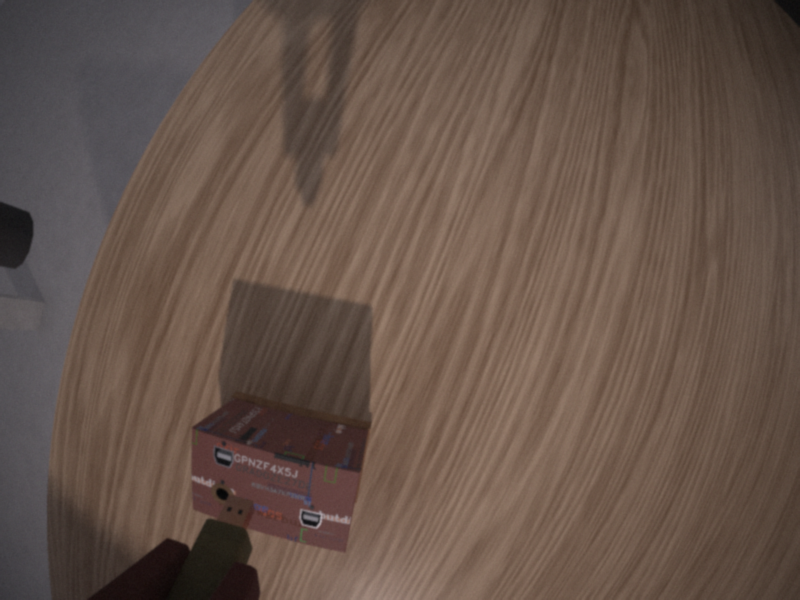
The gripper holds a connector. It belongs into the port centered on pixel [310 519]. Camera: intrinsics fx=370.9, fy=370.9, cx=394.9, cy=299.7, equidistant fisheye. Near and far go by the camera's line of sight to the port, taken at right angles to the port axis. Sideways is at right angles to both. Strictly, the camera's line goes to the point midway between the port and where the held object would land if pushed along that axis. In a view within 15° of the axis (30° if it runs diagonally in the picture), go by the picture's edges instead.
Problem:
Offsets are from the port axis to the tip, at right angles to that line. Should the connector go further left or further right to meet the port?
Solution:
right

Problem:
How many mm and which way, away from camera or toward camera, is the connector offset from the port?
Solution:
22.3 mm toward the camera.

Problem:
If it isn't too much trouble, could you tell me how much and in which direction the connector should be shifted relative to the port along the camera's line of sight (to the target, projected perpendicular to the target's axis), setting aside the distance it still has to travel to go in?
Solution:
22.3 mm away from the camera

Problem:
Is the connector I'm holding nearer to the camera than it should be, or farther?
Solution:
It's nearer than it should be.

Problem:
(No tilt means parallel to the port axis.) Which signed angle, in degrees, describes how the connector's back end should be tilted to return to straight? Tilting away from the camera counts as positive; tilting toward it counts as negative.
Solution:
-16.4°
